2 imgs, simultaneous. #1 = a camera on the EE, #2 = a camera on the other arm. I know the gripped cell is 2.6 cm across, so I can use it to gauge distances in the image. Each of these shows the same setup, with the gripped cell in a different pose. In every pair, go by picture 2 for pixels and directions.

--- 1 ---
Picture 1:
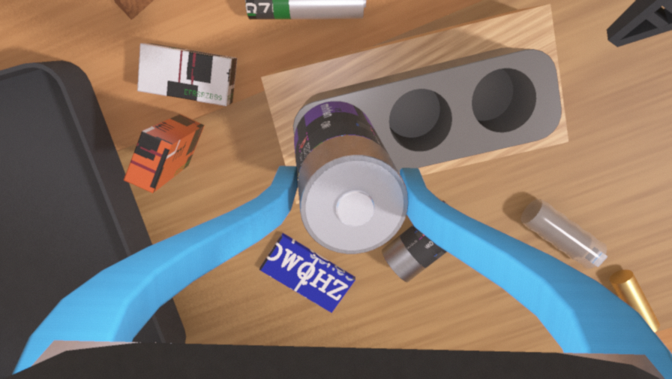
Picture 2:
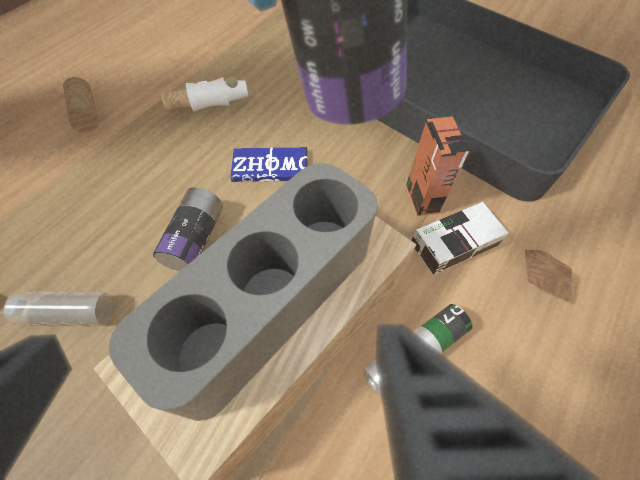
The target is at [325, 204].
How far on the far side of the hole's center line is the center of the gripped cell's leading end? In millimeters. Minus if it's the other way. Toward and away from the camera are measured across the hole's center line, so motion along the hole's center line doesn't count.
-9

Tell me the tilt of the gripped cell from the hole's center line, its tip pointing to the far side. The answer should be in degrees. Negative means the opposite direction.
-1

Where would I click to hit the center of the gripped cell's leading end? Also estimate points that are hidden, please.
[355, 91]

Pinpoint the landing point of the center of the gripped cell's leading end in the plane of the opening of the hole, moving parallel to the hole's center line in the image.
[342, 224]

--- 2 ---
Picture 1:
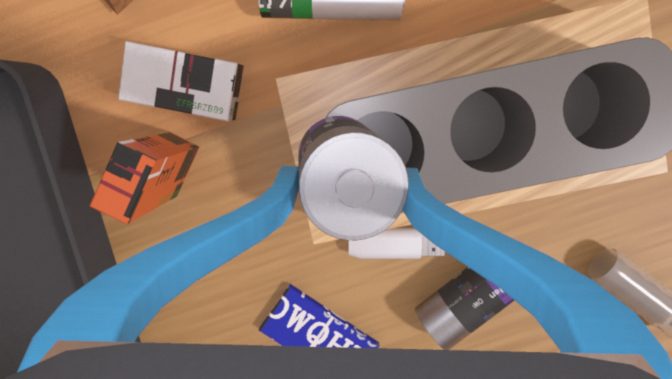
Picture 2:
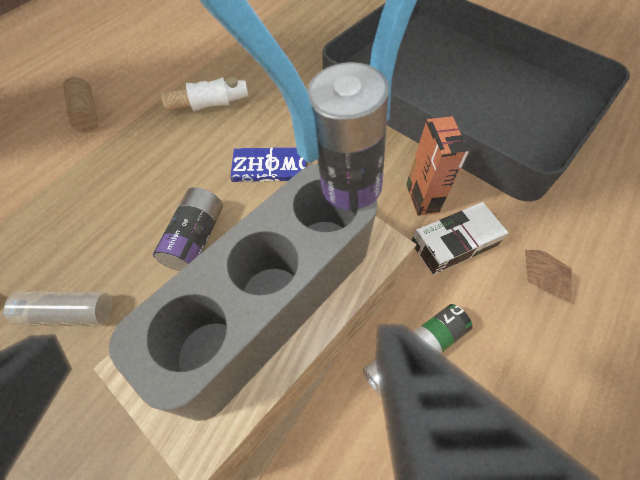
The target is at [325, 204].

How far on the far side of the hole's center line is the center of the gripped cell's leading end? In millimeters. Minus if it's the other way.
10

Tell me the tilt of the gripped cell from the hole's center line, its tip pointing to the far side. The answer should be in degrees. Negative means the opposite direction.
2

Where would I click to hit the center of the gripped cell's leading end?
[352, 185]

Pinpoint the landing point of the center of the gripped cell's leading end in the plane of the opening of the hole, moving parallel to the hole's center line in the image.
[351, 187]

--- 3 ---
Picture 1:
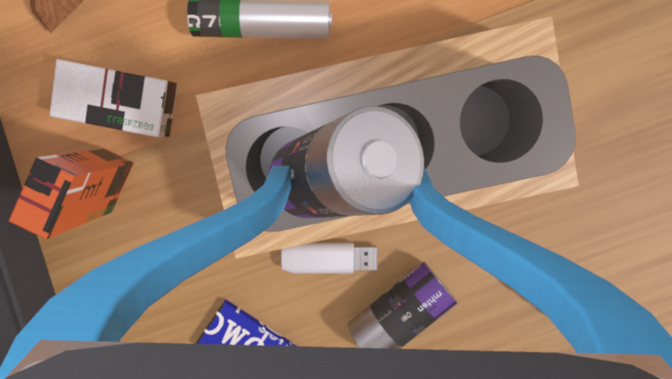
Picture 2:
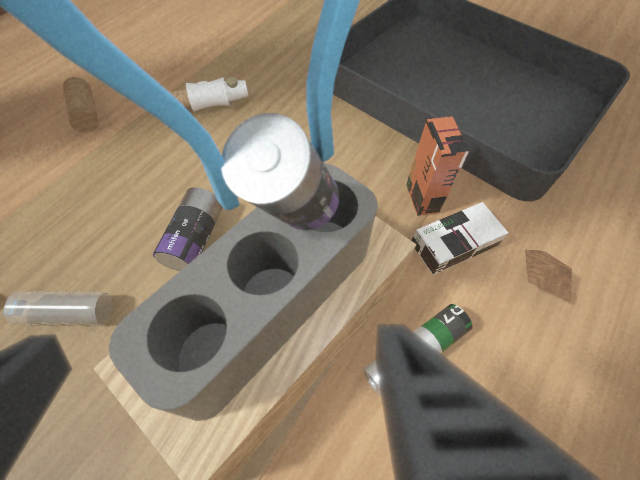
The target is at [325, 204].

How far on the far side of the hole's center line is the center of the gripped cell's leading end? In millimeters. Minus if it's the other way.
-2

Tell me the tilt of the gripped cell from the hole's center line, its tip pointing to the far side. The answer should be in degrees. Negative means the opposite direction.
23

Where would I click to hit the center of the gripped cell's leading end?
[307, 198]

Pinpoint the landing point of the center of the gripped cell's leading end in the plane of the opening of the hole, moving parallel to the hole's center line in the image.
[307, 208]

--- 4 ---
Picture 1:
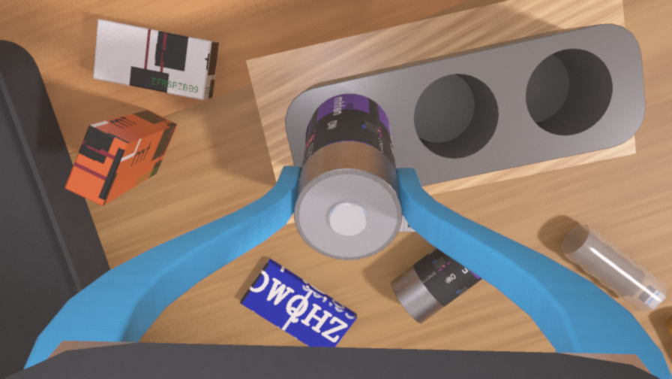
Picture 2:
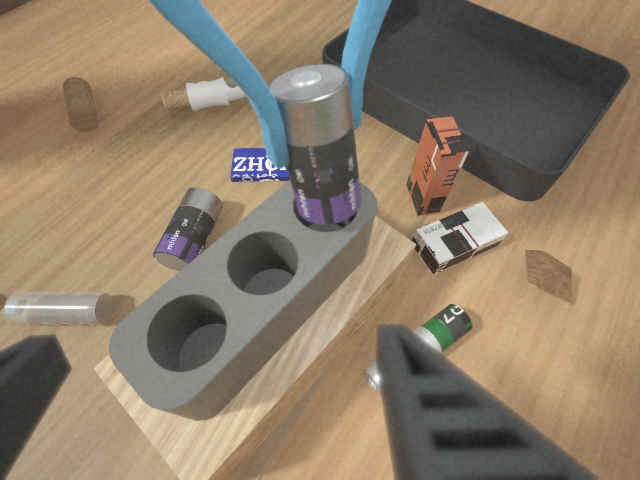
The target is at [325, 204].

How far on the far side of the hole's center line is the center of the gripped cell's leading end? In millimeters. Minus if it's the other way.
-3

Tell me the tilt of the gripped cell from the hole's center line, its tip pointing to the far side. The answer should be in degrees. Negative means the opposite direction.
-13

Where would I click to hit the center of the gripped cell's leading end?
[329, 202]

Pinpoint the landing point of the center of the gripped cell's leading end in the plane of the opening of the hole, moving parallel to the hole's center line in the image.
[329, 211]

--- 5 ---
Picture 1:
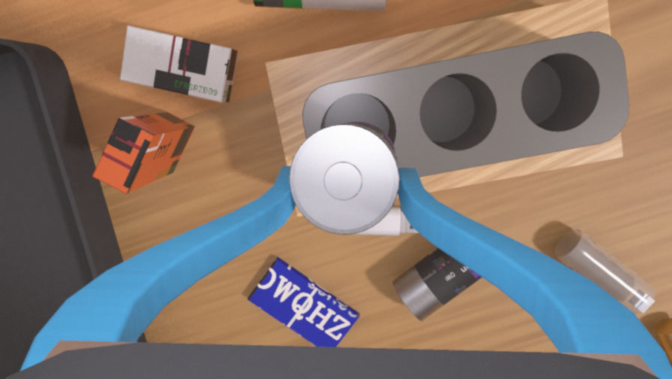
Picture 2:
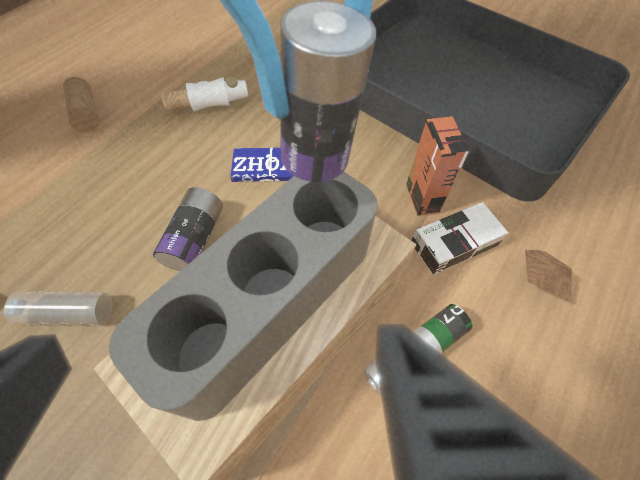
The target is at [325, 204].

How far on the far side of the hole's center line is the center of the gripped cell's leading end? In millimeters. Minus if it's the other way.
7

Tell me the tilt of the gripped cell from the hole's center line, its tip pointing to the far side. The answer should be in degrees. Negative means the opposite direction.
-1

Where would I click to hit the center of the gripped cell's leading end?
[314, 156]

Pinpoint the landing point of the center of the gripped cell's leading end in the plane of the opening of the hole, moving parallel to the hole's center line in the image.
[315, 191]
